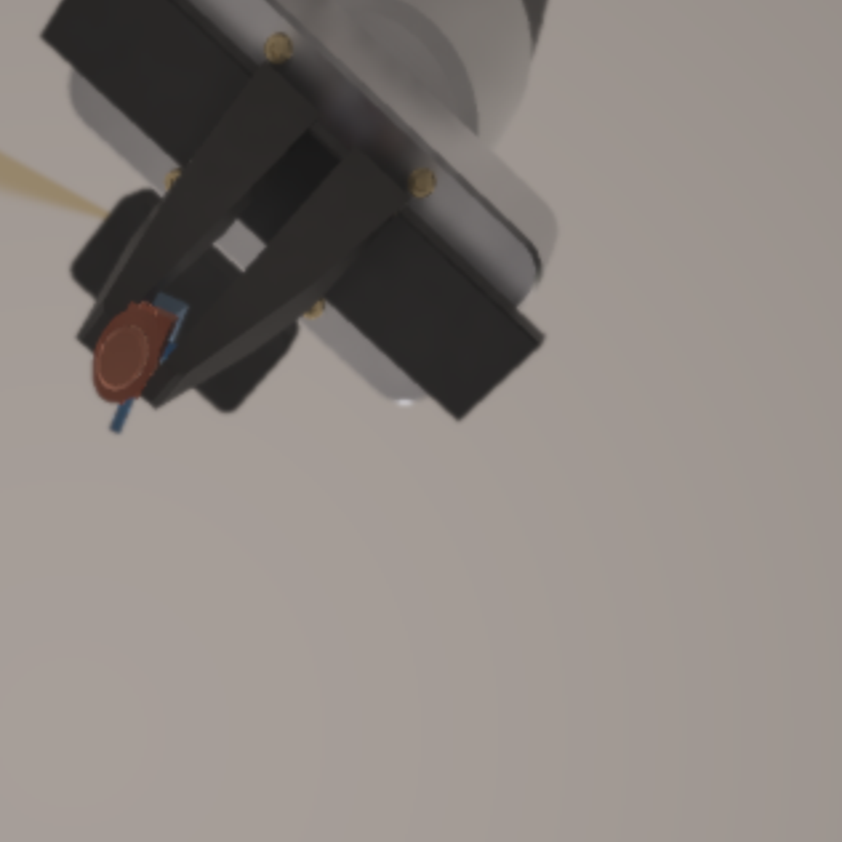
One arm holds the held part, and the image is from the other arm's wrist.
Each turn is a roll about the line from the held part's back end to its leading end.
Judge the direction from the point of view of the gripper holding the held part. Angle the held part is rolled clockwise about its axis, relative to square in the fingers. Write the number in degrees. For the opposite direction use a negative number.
18
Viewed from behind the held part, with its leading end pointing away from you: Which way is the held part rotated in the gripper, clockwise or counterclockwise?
clockwise
